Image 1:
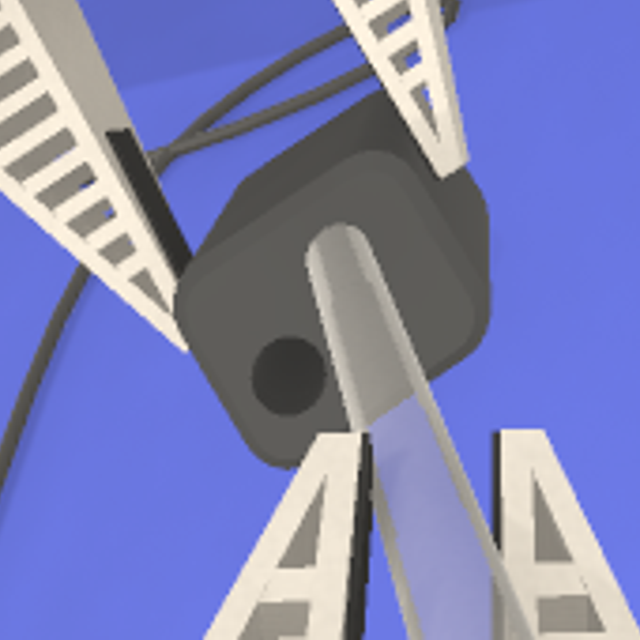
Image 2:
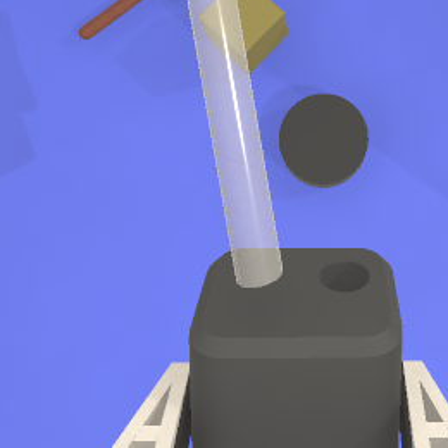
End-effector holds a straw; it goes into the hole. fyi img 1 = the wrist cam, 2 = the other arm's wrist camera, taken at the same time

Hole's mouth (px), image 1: [289, 376]
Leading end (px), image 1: [338, 256]
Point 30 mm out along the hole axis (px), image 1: [236, 534]
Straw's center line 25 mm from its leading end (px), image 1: [373, 358]
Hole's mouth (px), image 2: [344, 275]
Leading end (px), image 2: [259, 275]
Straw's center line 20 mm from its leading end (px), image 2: [233, 125]
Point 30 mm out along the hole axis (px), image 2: [347, 74]
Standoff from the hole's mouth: 5.4 mm
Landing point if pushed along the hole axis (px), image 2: [260, 312]
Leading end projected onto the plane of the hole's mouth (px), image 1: [344, 239]

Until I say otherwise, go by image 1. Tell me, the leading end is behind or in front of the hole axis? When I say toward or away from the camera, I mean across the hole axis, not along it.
In front

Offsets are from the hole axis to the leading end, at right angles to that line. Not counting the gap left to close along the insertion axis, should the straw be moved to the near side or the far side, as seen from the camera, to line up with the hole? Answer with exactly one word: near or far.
far

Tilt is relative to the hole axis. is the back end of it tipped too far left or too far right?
right

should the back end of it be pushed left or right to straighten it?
left

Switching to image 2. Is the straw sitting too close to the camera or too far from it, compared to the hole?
Too close

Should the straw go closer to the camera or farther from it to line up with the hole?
Farther
